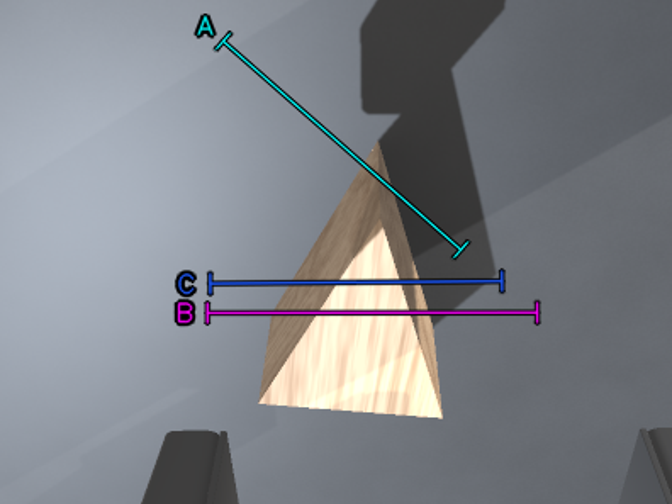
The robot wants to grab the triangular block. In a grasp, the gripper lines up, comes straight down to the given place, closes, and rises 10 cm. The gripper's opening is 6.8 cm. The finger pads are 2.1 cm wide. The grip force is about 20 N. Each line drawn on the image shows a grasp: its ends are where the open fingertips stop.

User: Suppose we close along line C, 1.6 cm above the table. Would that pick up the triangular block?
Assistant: Yes.
